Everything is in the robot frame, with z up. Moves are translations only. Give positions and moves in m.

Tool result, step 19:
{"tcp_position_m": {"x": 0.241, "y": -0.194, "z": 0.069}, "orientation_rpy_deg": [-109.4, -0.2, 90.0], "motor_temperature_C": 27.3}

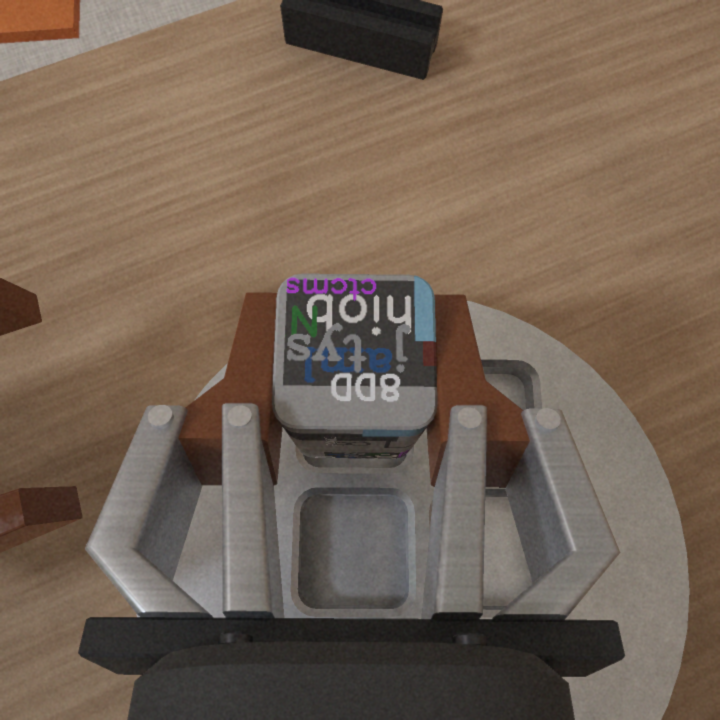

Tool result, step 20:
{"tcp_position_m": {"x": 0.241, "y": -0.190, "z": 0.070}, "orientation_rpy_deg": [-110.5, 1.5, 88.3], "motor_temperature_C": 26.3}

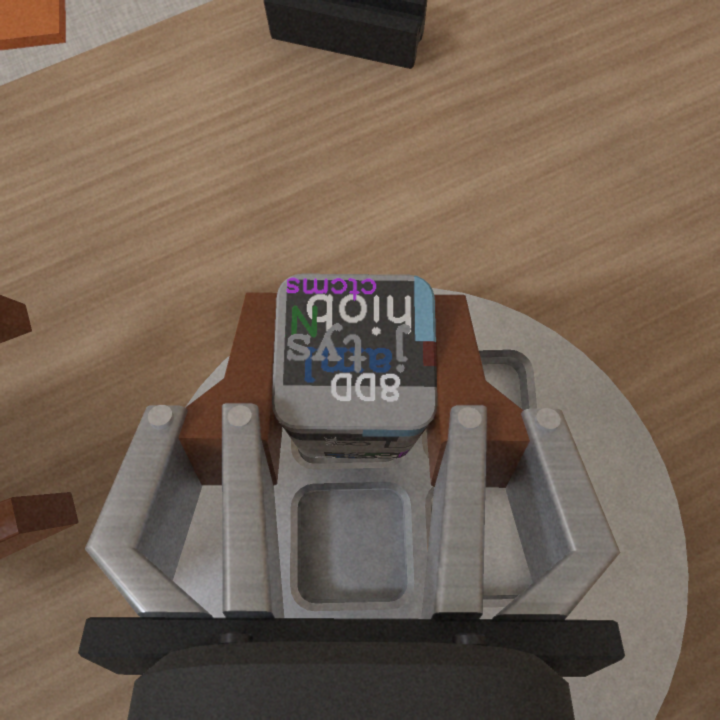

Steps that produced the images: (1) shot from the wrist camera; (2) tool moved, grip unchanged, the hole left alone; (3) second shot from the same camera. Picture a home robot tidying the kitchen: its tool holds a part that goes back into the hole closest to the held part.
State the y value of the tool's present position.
-0.190 m

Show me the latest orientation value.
[-110.5, 1.5, 88.3]

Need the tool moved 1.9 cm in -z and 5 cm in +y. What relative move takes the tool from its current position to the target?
{"x": 0.000, "y": 0.050, "z": -0.019}
